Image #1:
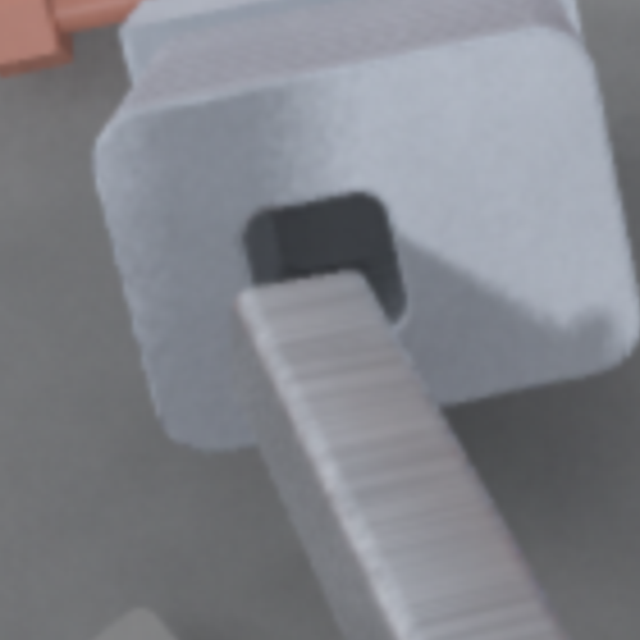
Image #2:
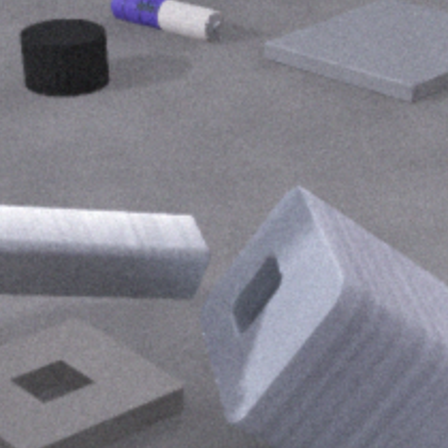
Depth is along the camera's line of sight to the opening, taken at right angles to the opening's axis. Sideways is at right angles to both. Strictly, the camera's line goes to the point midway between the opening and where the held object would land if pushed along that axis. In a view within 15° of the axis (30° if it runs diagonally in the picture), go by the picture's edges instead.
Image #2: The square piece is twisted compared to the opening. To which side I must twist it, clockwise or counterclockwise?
Counterclockwise
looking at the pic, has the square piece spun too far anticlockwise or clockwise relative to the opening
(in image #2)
clockwise
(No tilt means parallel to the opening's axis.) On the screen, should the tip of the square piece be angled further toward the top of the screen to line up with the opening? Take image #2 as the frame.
No
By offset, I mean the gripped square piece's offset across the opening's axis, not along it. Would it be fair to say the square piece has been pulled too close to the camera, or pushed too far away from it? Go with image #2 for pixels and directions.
pushed
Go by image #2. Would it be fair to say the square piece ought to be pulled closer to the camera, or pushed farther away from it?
pulled
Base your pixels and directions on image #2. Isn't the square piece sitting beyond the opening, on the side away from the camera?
Yes
